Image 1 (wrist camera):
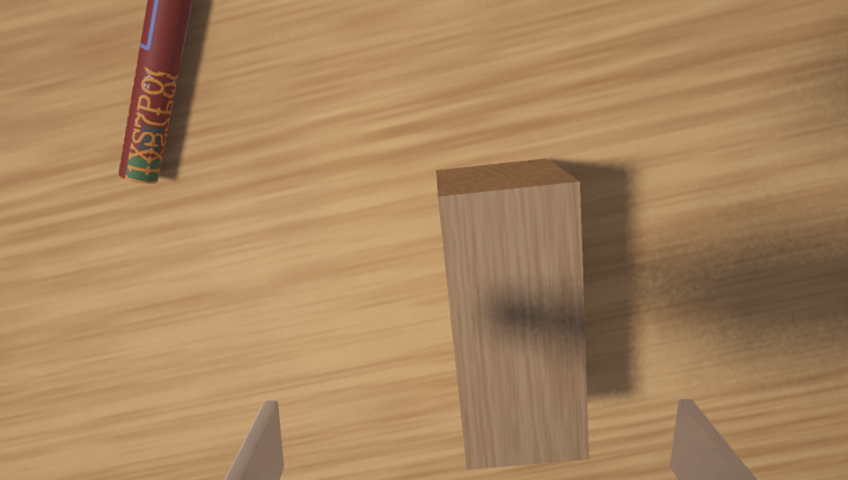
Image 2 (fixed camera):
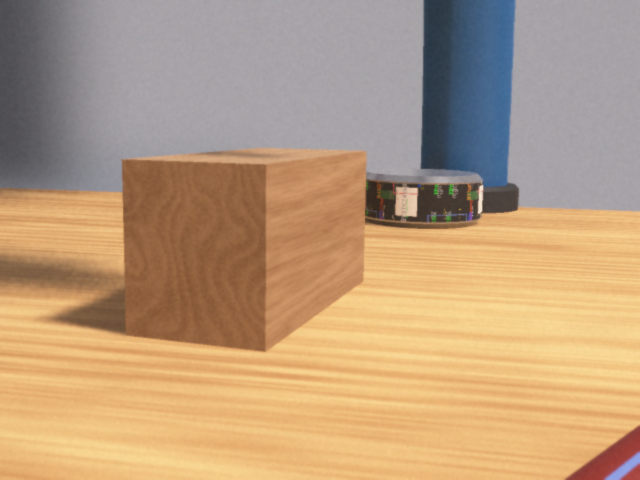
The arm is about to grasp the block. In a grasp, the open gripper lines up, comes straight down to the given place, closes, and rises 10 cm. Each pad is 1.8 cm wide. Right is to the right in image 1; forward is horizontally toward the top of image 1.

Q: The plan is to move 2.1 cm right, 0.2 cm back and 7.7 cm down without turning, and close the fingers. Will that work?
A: No.
